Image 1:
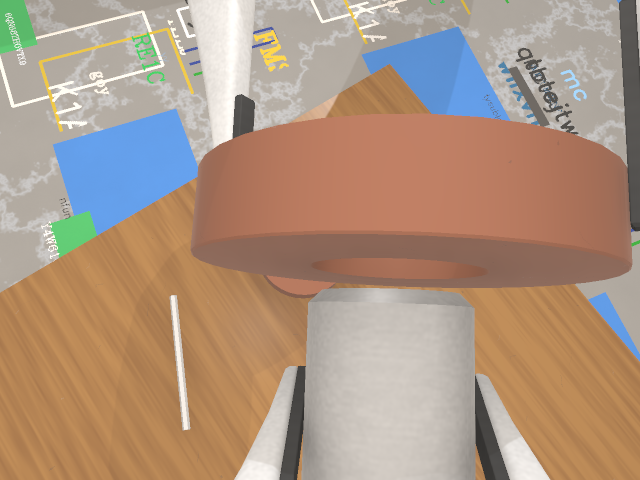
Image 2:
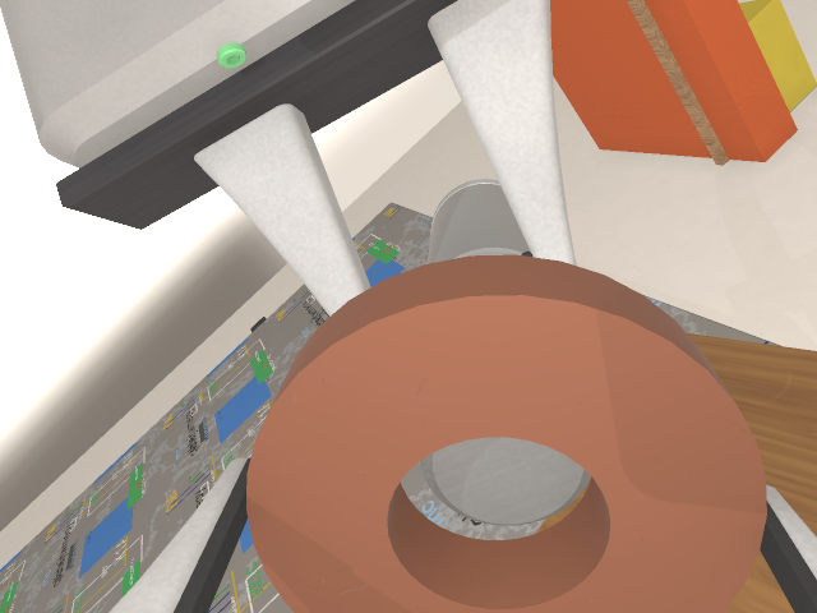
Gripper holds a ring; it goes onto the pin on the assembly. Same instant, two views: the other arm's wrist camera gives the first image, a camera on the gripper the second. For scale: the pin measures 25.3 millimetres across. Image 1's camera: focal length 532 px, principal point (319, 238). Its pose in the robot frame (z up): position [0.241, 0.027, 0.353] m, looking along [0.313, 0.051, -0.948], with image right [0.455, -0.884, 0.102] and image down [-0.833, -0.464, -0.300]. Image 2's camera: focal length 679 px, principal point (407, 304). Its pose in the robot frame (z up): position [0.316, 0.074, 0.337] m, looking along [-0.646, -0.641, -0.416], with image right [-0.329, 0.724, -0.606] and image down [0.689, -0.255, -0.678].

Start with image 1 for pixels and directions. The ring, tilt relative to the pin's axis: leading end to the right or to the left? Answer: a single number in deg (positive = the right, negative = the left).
-1
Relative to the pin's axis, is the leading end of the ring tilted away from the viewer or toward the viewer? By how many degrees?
toward, 1°
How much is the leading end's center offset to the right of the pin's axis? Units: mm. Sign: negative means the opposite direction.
+1
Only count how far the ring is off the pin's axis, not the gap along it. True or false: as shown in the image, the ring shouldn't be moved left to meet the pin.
False
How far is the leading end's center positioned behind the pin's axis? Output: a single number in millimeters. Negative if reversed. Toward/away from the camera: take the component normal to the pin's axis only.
-3
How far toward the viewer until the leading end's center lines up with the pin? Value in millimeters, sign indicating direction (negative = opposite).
-3
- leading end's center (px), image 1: (397, 270)
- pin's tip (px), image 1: (389, 292)
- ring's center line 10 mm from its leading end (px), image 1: (399, 205)
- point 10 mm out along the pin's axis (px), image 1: (390, 229)
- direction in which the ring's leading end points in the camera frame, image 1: [-0.05, 0.99, -0.16]
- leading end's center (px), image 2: (493, 465)
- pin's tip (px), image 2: (507, 464)
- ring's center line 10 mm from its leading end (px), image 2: (496, 516)
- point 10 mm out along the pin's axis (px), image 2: (512, 512)
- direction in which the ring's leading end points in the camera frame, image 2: [0.08, -0.41, 0.91]
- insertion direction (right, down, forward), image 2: [0.07, -0.39, 0.92]
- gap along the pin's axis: 3 mm
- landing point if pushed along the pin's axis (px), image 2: (492, 451)
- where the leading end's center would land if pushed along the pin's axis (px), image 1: (397, 291)
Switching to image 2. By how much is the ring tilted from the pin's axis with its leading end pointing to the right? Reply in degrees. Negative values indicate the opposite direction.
+1
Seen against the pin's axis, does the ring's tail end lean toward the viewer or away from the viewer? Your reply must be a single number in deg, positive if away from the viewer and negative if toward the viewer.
+1
